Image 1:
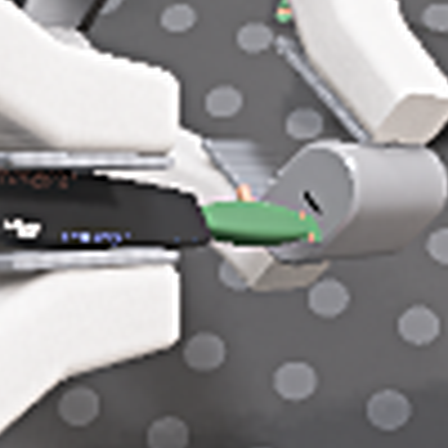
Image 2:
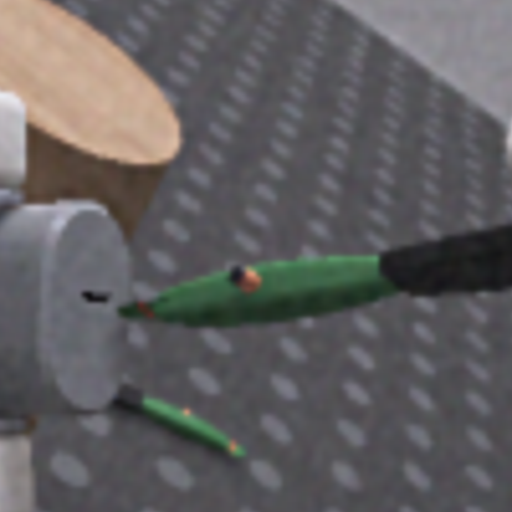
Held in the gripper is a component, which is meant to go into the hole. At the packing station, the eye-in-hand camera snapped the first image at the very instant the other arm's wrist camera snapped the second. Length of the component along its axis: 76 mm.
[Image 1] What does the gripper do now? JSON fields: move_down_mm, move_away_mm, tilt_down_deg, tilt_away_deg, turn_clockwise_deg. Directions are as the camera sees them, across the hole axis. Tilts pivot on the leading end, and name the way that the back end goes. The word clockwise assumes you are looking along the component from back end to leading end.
{"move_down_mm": -3.9, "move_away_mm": 1.1, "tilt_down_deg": 4, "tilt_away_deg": 5, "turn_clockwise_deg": -14}

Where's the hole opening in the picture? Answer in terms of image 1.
x=311, y=203

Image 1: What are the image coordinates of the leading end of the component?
x=317, y=228

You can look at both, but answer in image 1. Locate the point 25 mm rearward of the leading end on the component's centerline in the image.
x=222, y=221

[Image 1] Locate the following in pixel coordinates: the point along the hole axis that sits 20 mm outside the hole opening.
x=227, y=206

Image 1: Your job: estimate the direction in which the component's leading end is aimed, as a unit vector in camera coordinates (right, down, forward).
[0.48, 0.02, 0.88]

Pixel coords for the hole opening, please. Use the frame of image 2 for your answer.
x=96, y=298

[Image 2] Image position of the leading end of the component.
x=122, y=316

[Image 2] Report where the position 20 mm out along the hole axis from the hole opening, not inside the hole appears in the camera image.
x=273, y=294

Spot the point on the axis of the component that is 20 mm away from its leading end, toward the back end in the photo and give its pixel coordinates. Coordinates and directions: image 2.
x=295, y=290

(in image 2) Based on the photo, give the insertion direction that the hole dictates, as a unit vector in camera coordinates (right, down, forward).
[-0.85, 0.00, 0.52]

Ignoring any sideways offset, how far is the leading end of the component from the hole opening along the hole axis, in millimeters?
0.4 mm

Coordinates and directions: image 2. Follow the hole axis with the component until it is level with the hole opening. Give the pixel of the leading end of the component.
x=119, y=316

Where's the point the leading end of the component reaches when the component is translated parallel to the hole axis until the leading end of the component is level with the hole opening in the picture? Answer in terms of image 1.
x=319, y=228
